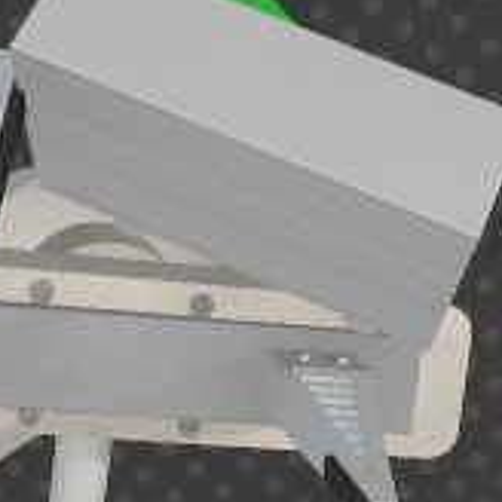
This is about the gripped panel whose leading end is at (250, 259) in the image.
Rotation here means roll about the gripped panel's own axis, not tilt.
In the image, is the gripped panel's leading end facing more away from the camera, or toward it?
away
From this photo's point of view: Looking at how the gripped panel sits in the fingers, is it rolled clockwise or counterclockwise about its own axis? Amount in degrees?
clockwise, 18.7°
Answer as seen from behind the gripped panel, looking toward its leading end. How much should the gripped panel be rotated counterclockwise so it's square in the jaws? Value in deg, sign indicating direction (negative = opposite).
18.7
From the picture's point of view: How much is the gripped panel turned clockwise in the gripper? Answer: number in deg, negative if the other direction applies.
18.7
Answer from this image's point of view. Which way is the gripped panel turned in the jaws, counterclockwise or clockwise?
clockwise
